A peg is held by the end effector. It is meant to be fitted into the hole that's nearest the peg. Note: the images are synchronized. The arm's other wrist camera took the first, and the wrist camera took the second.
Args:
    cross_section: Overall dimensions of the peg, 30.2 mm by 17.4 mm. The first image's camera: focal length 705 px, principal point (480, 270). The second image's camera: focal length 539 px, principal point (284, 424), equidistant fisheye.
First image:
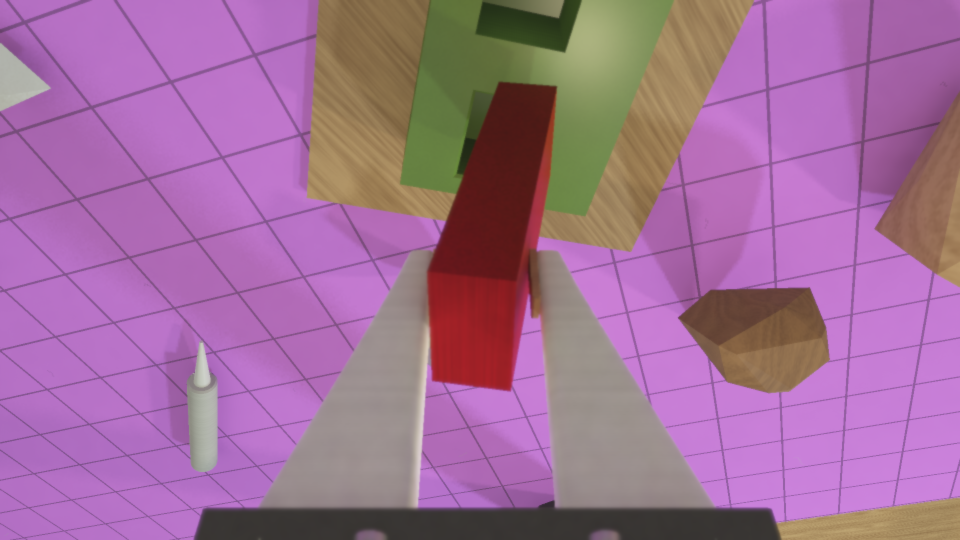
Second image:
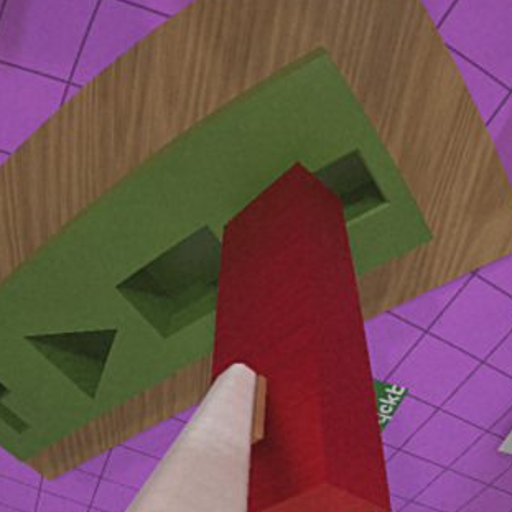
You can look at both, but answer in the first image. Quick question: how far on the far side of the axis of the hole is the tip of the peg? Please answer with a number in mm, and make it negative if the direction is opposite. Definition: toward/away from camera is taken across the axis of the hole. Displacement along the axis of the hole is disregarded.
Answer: -9

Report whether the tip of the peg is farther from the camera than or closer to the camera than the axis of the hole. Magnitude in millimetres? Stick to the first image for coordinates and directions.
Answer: closer, 9 mm

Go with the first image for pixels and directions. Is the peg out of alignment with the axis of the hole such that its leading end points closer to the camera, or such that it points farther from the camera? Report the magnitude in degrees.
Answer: farther, 7°

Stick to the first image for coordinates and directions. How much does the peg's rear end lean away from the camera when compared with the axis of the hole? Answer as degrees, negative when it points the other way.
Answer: -7

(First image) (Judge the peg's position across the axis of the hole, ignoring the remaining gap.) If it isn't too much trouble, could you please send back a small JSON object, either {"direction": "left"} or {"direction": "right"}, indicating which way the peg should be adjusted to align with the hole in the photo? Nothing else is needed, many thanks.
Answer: {"direction": "left"}

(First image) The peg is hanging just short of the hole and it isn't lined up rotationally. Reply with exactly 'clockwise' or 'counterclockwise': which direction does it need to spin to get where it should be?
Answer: clockwise

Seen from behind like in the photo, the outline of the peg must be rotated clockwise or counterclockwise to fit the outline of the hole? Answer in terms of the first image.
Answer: clockwise

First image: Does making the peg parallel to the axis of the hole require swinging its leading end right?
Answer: no

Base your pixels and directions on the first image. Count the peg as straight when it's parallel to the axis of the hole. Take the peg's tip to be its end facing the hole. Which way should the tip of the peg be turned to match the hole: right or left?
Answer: Left
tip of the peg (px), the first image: (525, 130)
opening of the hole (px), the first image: (494, 141)
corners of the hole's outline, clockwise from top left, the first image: (475, 93), (535, 104), (510, 185), (456, 175)
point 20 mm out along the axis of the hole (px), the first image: (495, 177)
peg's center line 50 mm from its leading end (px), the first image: (502, 217)
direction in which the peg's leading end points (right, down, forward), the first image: [0.17, -0.60, 0.78]
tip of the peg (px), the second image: (281, 211)
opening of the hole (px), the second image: (325, 202)
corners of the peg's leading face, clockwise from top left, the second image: (223, 226), (297, 161), (340, 198), (266, 256)
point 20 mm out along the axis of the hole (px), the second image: (329, 230)
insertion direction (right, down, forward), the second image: [0.02, -0.71, 0.70]
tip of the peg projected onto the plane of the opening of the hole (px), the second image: (281, 201)
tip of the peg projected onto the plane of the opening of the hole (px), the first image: (524, 116)
